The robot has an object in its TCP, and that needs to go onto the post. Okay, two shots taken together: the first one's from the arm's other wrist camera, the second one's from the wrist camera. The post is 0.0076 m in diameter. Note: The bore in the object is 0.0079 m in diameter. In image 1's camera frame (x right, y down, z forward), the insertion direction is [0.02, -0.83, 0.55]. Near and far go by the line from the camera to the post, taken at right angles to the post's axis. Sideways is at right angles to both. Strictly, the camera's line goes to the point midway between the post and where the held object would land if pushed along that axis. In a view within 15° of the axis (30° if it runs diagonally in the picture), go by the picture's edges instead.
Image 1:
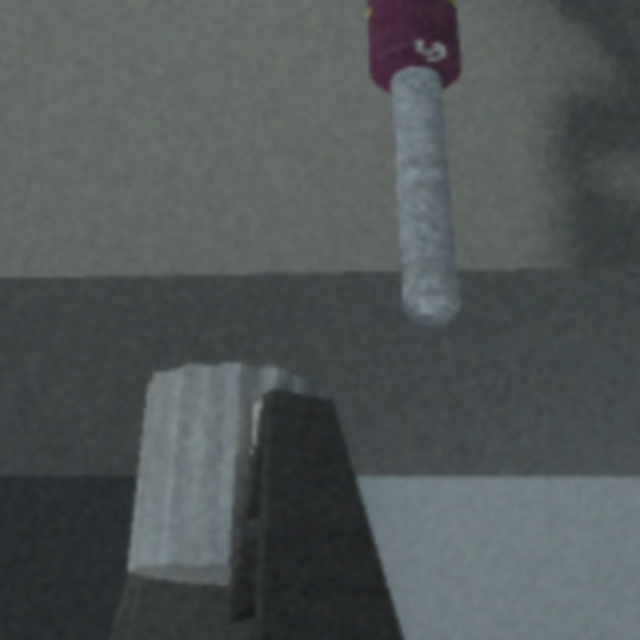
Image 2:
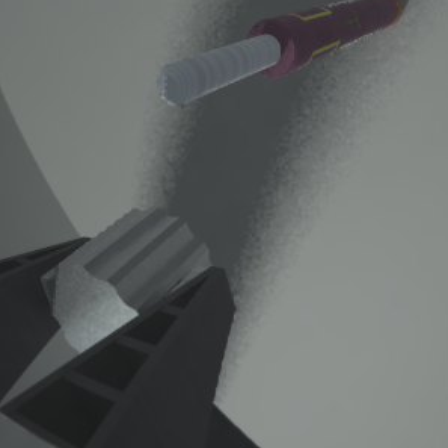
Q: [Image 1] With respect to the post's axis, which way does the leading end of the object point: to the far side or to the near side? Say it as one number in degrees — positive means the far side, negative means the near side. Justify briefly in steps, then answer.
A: If it were straight, the object would be seen about 72° from end-on
It's seen about 75° from end-on
Its tail end leans 75 - 72 = 3° to the far side, so its leading end points to the near side
Answer: -3
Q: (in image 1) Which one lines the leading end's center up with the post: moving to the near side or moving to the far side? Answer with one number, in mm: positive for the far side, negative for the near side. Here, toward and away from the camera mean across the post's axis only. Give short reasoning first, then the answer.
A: Image 1: leading end at (237, 389), post at (432, 319)
Image 2: leading end at (166, 263), post at (167, 87)
Let g be the gap along the axis, d the offset away from image 1's camera, and s the offset to the right in image 1
s ≈ -24.7 mm
In image 1 it looks 7.3 mm out along the axis: 0.93 g + 0.38 d + 0.04 s = 7.3
In image 2 it looks 12.3 mm out along the axis: 0.66 g - 0.73 d + 0.17 s = 12.3
Solving: g = 13.3 mm, d = -10.6 mm
Answer: 10.6
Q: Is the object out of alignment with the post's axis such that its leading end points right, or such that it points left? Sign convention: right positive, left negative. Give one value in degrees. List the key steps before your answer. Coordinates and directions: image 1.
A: Leading end at (237, 389)
20 mm back along its center line: (225, 572)
If it were straight, that would be at (228, 571)
The difference has a component of 3.7 px left
At about 9.19 px/mm, that's 3.7 / 9.19 = 0.4 mm
Its tail end leans asin(0.4 / 20) = 1° that way, so its leading end points right
Answer: 1
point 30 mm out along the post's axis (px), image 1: (448, 561)
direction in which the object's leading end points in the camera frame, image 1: [0.04, -0.86, 0.51]
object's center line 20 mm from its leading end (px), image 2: (100, 328)
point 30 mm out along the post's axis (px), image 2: (44, 137)
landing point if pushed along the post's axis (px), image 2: (205, 229)
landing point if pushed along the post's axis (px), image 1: (241, 286)
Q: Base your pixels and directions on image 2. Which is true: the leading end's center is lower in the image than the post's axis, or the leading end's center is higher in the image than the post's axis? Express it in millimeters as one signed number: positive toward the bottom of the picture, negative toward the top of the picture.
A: 25.1
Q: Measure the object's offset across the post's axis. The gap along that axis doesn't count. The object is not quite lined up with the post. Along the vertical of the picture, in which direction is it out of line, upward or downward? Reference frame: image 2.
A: Downward
